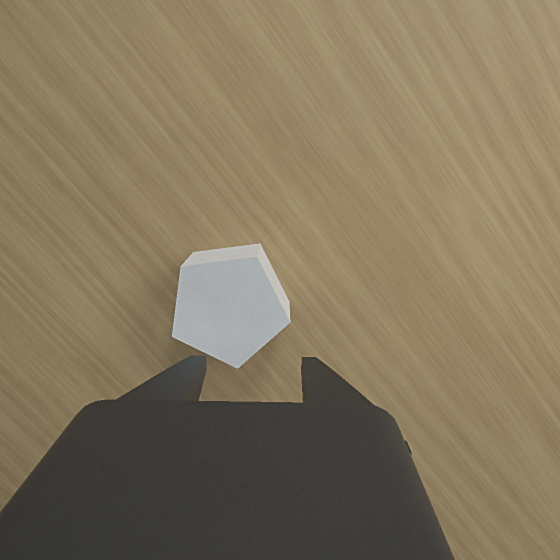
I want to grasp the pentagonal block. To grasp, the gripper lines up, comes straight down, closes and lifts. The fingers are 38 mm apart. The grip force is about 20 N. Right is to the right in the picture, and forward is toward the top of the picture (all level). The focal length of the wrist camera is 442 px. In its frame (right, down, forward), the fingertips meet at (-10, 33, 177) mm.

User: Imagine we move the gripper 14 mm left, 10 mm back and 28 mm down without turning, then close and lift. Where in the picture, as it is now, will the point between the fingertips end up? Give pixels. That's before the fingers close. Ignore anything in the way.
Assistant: (227, 355)

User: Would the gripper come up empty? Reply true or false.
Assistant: true

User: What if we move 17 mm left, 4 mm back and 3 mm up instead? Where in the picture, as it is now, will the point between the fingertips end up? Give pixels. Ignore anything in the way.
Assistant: (210, 374)

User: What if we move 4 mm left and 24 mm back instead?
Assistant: (244, 416)
